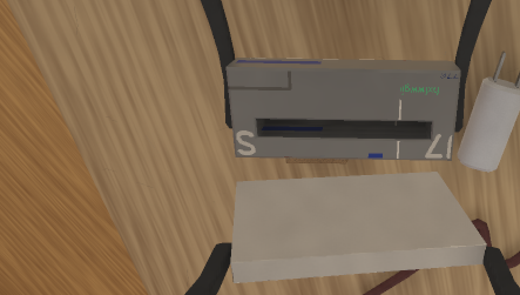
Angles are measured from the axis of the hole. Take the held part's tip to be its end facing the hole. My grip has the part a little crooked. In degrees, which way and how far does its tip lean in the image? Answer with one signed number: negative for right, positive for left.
10°

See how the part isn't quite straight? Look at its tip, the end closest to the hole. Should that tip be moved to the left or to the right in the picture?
Right

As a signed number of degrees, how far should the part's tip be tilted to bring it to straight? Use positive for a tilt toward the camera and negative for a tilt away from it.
-3°

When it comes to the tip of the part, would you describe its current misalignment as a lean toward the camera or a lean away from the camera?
Toward

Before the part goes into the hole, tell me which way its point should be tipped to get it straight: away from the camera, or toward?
Away

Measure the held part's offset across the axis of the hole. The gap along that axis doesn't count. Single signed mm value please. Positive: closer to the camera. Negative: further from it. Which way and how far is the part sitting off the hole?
-8

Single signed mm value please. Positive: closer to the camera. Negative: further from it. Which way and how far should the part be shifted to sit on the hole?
8

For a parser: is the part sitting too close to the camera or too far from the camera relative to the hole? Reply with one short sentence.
It is too far from the camera.
